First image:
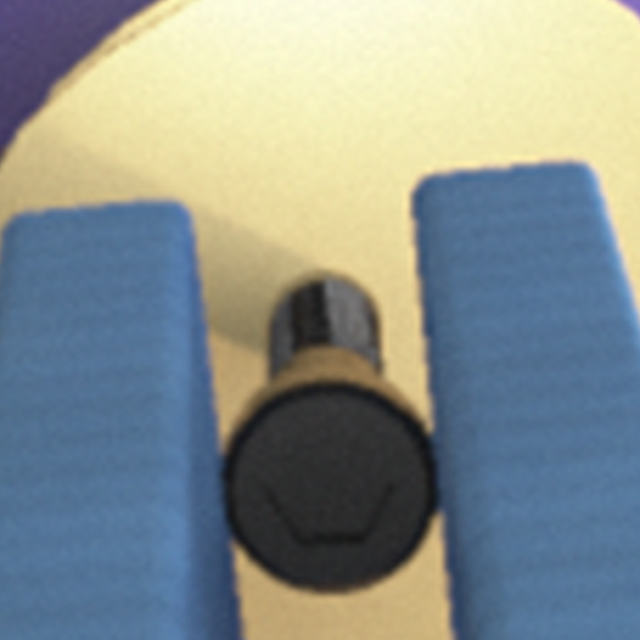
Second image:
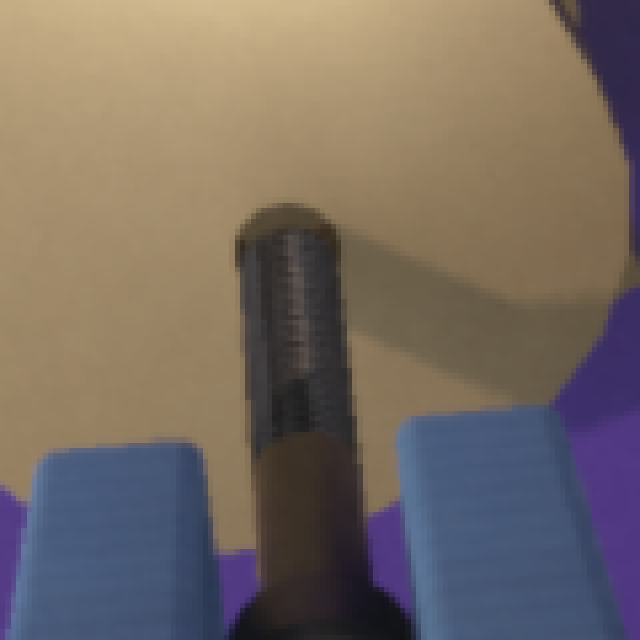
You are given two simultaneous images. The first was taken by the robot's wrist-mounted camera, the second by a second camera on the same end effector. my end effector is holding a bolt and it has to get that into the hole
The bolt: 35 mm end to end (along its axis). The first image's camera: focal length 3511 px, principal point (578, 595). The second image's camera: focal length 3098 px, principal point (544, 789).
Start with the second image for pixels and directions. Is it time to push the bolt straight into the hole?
Yes. It's lined up and straight, so push it straight in.
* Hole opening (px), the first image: (324, 328)
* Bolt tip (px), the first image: (324, 332)
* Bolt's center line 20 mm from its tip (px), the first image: (327, 412)
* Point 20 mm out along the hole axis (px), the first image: (327, 405)
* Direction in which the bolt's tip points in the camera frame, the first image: [-0.08, -0.23, 0.97]
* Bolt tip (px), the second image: (289, 270)
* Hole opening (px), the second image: (287, 252)
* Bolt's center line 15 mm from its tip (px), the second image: (303, 434)
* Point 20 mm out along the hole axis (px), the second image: (306, 473)
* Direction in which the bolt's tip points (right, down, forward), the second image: [-0.11, -0.62, 0.78]
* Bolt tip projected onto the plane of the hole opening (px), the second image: (287, 253)
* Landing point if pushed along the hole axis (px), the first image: (324, 326)
